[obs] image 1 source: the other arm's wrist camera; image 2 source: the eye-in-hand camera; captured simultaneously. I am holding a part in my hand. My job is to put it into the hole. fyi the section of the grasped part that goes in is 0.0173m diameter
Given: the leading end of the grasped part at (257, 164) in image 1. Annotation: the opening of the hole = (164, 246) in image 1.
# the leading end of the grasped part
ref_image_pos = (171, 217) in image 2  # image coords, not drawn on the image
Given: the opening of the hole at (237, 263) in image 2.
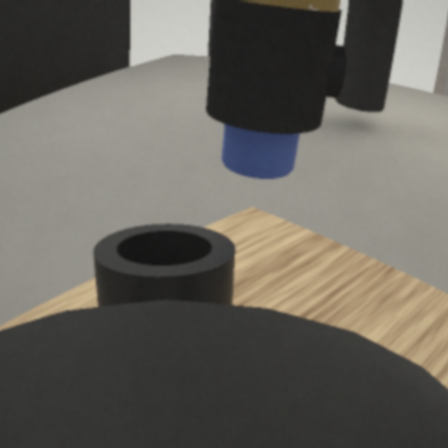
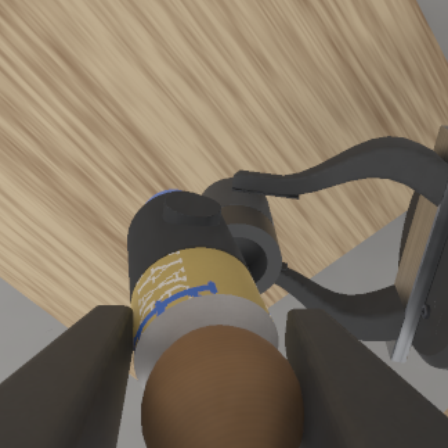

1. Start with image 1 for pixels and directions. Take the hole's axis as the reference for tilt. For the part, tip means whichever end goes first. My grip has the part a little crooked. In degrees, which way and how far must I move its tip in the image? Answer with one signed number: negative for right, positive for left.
-2°
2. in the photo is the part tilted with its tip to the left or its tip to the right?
left
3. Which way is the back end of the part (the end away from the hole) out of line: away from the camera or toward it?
Toward it
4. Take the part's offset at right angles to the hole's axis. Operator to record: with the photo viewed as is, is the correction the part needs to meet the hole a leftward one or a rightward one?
Leftward
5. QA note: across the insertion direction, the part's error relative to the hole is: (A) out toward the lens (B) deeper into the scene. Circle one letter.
B
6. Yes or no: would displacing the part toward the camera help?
Yes
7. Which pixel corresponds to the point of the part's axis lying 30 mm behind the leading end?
(273, 42)
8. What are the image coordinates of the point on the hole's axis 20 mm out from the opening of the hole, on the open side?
(163, 151)
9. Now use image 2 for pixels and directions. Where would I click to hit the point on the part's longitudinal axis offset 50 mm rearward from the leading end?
(203, 337)
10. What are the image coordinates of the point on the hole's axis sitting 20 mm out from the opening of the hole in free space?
(240, 301)
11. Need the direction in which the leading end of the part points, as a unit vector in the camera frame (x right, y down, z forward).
[-0.20, -0.42, 0.89]
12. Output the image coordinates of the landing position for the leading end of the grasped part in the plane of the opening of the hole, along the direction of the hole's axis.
(175, 198)
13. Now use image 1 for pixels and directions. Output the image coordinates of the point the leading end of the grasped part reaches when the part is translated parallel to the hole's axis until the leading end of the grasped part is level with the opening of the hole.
(254, 215)
